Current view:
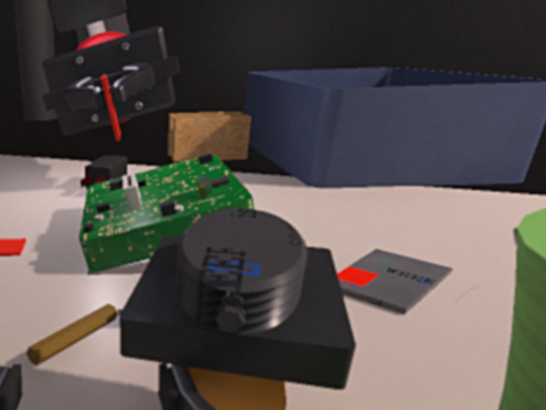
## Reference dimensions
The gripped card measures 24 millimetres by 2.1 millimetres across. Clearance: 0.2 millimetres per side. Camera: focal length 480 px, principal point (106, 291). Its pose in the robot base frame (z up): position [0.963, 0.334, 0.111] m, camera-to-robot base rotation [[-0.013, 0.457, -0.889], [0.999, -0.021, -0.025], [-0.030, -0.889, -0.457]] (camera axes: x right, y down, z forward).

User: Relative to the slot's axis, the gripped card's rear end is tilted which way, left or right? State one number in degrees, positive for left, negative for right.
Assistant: 0.0

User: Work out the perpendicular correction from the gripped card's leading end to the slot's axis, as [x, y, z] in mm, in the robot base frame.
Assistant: [0.0, 0.0, 0.0]

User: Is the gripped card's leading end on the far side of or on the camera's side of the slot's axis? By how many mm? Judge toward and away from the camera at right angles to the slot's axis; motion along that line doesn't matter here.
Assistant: Can't tell exactly from this view: somewhere between 10.0 mm to the camera's side and 4.0 mm to the far side. I'd look again from closer, or from another side.

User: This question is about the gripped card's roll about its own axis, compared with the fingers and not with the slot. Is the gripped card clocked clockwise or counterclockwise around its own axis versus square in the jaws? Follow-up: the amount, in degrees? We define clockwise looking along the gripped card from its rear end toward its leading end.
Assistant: 0.0°

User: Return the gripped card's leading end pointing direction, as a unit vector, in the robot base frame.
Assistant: [0.00, 0.23, -0.97]

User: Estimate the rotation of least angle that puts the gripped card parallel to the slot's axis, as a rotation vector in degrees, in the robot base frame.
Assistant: [0, 0, 0]

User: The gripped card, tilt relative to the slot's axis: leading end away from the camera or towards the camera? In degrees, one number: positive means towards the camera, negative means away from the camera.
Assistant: 0.0

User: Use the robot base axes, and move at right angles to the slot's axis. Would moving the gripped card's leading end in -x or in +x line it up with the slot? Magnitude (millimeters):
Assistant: Hard to tell from this view: probably between 2.0 mm -x and 12.0 mm +x. I'd look again from closer, or from another side.
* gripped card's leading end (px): (118, 136)
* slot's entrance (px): (129, 180)
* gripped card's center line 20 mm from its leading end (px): (109, 99)
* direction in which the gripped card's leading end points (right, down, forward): [0.26, 0.86, 0.44]
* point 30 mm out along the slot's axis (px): (116, 128)

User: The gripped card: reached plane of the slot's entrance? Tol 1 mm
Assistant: no
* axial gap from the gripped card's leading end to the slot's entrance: 25.5 mm
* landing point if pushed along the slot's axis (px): (129, 180)
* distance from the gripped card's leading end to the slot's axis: 0.0 mm
